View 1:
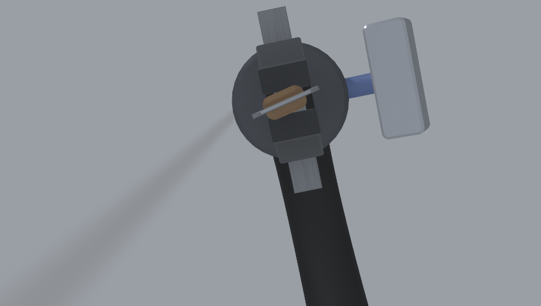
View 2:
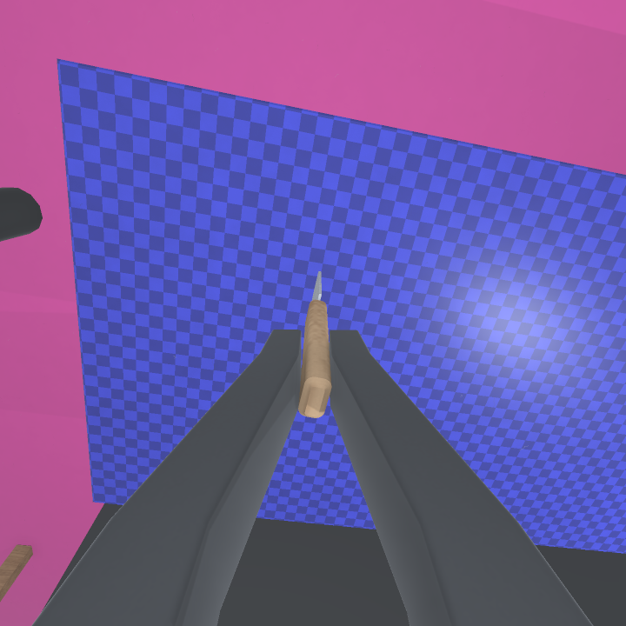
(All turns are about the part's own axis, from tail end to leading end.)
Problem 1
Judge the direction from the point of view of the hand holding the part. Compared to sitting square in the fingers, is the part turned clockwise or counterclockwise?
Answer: clockwise
